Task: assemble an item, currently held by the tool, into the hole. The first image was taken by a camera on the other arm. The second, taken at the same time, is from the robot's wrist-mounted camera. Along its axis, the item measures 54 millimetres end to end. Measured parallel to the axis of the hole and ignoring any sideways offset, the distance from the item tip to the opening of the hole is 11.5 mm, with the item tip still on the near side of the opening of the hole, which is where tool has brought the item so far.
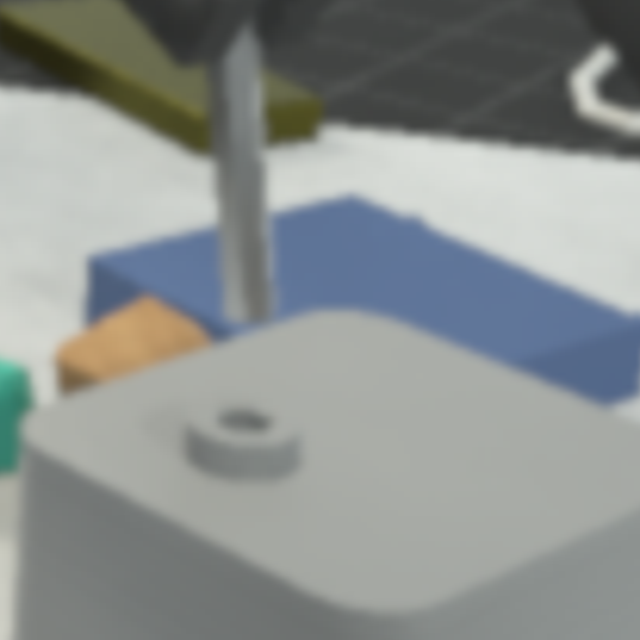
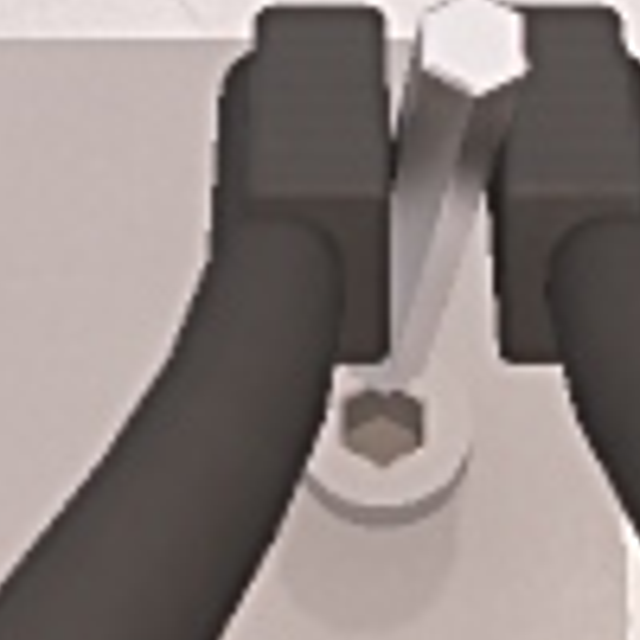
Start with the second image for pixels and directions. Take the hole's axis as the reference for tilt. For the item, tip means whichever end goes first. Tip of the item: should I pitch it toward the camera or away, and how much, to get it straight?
Toward, 7°
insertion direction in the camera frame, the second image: [0.00, 0.46, 0.89]
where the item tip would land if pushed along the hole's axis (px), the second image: [382, 420]

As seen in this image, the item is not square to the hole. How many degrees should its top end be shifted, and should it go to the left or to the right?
4 degrees, to the left

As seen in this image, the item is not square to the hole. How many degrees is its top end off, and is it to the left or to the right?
4 degrees, to the right
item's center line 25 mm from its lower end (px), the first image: [233, 83]
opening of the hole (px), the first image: [243, 419]
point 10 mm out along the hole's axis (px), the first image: [249, 329]
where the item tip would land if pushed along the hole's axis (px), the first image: [244, 419]
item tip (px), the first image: [251, 316]
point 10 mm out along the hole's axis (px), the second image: [384, 363]
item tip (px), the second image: [384, 353]
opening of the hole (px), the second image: [382, 421]
